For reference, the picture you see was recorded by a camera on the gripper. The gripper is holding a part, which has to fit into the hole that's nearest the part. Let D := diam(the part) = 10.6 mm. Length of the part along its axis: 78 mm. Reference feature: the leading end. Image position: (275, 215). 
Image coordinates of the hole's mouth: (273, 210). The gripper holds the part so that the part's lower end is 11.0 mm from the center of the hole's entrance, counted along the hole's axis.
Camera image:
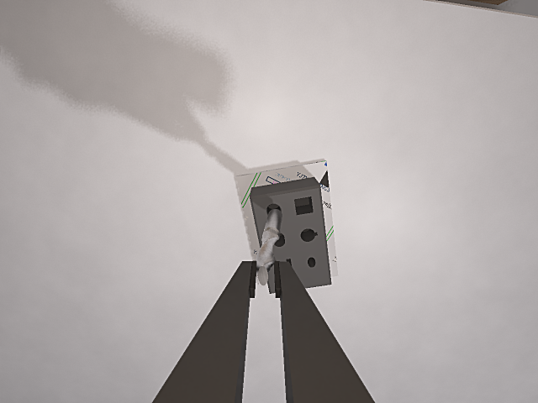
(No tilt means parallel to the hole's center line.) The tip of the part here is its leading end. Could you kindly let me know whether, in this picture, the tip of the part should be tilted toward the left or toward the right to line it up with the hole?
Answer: The tip should be tilted toward the left.

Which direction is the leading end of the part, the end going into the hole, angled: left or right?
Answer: right

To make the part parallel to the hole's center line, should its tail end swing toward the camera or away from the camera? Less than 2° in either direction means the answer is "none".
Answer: none

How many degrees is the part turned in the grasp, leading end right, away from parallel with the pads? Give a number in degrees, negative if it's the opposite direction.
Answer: +6

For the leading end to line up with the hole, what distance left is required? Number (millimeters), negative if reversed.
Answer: +1

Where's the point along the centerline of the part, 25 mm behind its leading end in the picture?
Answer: (272, 228)

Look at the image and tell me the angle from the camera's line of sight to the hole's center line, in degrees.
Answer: 21

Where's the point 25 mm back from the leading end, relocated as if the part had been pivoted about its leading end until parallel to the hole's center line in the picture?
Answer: (276, 229)

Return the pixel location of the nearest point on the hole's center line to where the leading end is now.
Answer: (274, 216)

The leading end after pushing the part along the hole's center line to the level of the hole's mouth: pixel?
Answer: (274, 209)
